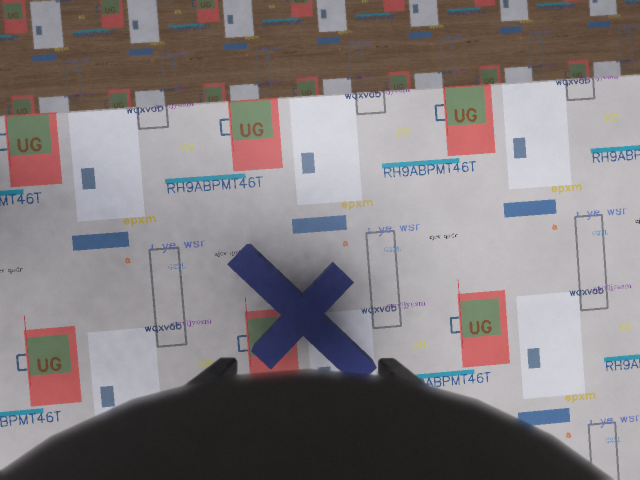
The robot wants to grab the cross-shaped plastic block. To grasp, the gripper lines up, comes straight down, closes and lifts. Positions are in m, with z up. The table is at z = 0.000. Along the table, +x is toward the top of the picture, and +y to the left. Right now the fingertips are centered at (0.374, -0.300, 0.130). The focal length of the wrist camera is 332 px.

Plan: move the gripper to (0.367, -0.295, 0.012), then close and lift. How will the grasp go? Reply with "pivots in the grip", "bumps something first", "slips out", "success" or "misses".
success

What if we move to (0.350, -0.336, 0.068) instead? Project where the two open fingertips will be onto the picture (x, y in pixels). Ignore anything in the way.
(321, 365) and (416, 365)

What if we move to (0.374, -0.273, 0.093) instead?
(197, 339) and (308, 339)

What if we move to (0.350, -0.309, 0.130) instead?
(260, 430) and (400, 429)

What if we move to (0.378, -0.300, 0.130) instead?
(237, 357) and (377, 358)
